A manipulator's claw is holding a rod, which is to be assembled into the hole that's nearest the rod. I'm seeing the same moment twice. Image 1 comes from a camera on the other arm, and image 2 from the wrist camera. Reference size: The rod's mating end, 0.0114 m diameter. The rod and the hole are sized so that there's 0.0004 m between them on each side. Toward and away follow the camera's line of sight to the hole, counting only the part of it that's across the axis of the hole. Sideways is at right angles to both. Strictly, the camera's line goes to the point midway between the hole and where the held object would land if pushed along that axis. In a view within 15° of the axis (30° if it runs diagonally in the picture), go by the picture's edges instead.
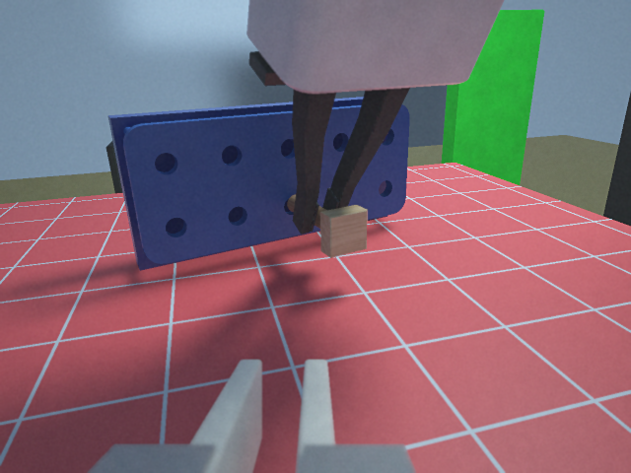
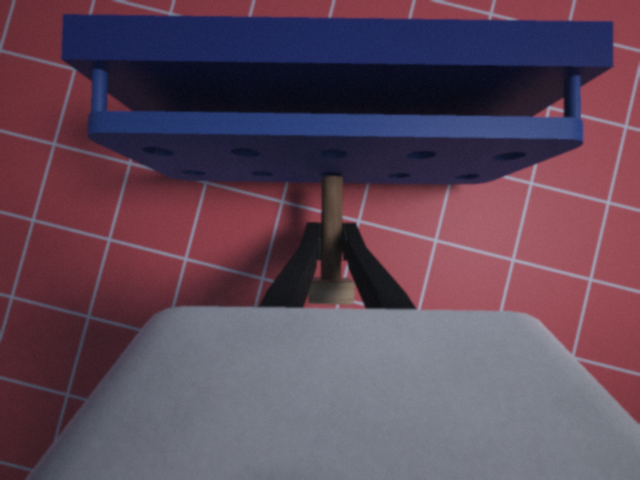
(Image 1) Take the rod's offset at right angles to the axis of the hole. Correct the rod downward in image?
Yes

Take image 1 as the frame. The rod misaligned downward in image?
No

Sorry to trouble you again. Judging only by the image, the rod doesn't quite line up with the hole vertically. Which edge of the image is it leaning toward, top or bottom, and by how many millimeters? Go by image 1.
Top, 2.5 mm
